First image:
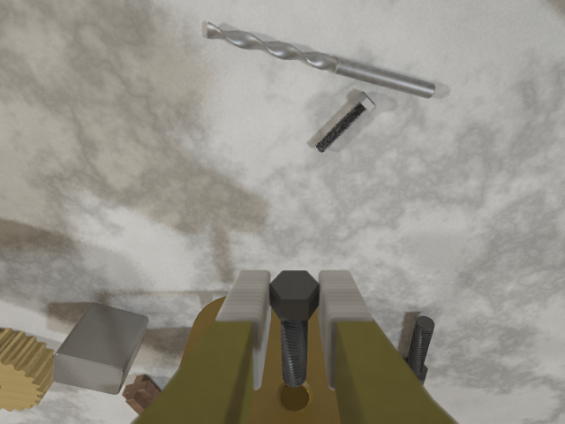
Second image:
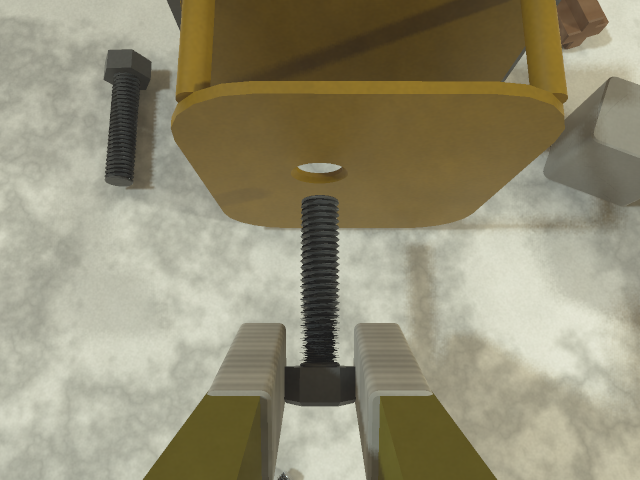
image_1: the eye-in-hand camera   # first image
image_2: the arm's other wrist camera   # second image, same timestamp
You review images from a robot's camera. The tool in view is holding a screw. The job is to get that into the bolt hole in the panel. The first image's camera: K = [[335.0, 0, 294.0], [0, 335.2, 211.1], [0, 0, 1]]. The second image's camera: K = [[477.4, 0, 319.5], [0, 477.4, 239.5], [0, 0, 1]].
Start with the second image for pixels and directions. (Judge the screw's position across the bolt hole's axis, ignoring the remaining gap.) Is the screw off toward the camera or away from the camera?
away from the camera
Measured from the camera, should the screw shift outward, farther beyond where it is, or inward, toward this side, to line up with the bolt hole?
Inward
